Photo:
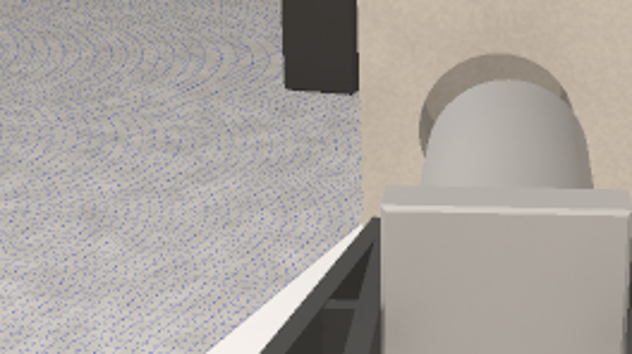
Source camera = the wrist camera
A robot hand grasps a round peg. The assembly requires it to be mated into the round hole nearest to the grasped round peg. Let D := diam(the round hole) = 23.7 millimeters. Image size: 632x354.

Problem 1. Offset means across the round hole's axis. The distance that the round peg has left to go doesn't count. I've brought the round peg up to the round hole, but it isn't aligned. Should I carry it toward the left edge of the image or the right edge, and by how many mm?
The left edge, 1.0 mm
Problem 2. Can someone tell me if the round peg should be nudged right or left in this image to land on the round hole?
It should be nudged left.
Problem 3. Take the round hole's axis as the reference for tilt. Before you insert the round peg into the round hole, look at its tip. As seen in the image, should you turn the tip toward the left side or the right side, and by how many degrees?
The left side, 2 degrees
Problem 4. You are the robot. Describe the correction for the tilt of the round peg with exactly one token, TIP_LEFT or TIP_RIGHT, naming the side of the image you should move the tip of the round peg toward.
TIP_LEFT
